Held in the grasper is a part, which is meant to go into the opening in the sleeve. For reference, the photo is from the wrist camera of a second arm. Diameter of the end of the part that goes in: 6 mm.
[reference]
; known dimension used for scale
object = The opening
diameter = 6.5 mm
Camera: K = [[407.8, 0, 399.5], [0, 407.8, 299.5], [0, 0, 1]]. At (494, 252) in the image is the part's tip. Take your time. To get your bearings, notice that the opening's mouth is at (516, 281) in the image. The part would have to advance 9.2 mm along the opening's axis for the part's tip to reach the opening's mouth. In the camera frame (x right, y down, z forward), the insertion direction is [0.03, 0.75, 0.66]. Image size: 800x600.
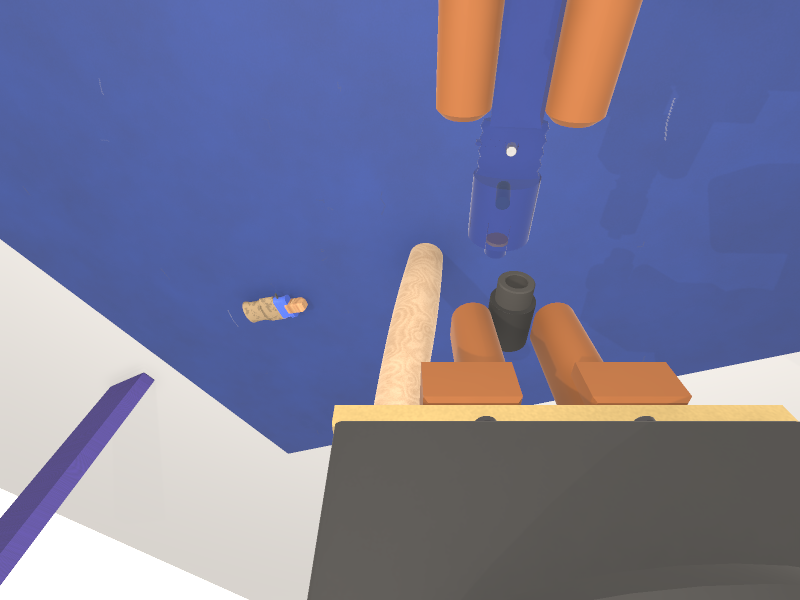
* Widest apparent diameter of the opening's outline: 23 px
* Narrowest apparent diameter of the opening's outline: 13 px
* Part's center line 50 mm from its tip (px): (525, 54)
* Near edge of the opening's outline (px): (515, 287)
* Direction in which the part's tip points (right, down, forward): [0.03, 0.75, 0.66]
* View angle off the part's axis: 56°
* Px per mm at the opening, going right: 3.5
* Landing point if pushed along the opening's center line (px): (491, 277)
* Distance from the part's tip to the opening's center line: 7.6 mm
